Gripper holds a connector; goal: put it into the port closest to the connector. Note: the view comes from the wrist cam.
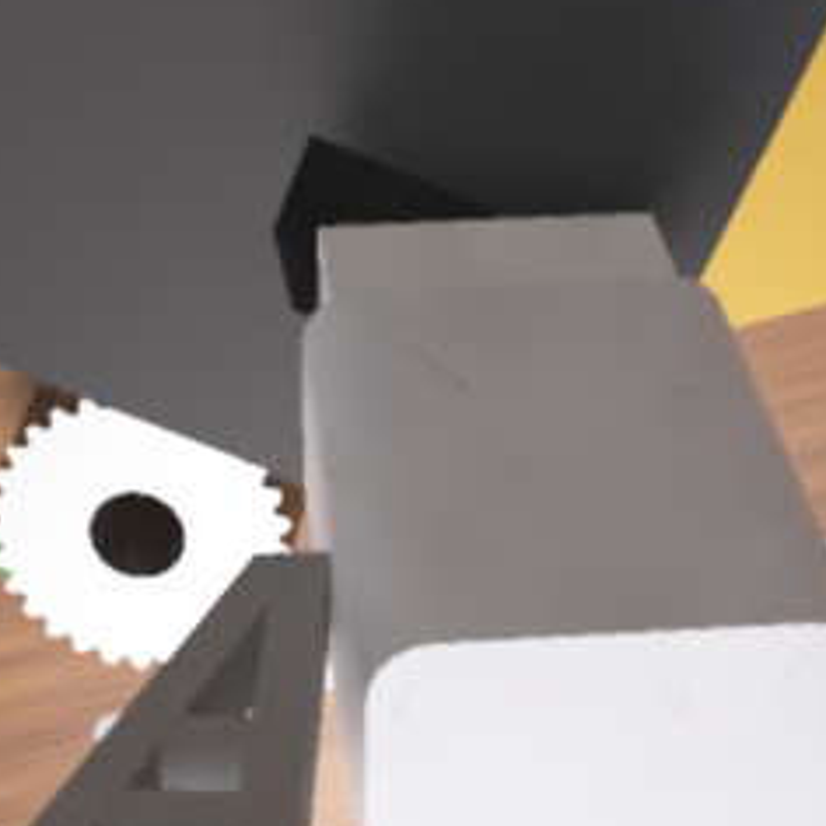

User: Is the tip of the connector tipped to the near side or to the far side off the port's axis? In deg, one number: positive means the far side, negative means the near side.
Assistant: -2

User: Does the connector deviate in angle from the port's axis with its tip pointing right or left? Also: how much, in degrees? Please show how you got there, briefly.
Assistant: Tip at (482,300)
50 mm back along its center line: (609,746)
If it were straight, that would be at (417,685)
The difference has a component of 202.3 px right
At about 19.43 px/mm, that's 202.3 / 19.43 = 10.4 mm
Its tail end leans asin(10.4 / 50) = 12° that way, so its tip points left
Answer: 12 degrees left

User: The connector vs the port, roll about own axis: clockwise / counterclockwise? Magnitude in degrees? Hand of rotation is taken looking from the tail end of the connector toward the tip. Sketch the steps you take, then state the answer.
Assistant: Across its tip, its midline runs from (319,308) to (644,293)
Matched to the port, that would run from (330,252) to (629,346)
So it's rolled about 21° counterclockwise
Answer: 21 degrees counterclockwise
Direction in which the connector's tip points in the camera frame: [-0.08, -0.57, 0.81]
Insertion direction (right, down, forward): [0.12, -0.51, 0.85]
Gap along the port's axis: 3.7 mm
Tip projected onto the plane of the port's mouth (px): (486,279)
